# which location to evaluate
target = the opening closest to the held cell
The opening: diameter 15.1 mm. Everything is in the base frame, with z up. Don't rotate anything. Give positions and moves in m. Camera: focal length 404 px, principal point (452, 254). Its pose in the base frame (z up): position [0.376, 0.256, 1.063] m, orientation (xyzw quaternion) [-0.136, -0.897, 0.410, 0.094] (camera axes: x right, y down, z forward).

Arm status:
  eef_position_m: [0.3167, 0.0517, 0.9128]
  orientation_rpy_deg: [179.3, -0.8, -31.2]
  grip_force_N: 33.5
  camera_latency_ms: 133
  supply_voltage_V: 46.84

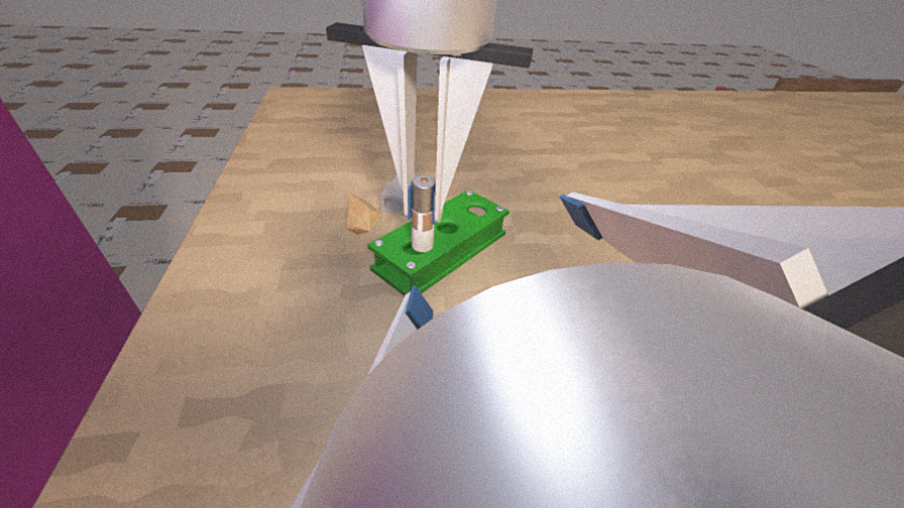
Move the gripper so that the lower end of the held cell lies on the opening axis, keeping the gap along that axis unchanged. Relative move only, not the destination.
[0.0049, -0.0028, 0.0000]
